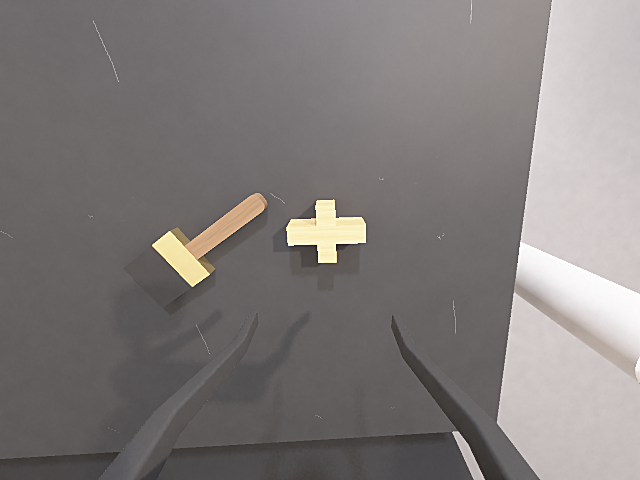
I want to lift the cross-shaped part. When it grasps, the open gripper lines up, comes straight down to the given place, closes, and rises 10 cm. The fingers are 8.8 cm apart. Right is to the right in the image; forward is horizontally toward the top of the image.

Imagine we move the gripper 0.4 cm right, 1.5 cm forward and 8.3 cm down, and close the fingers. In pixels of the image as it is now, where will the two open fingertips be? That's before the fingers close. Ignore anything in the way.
(283, 252) and (375, 253)

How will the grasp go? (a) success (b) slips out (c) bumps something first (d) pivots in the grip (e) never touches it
a
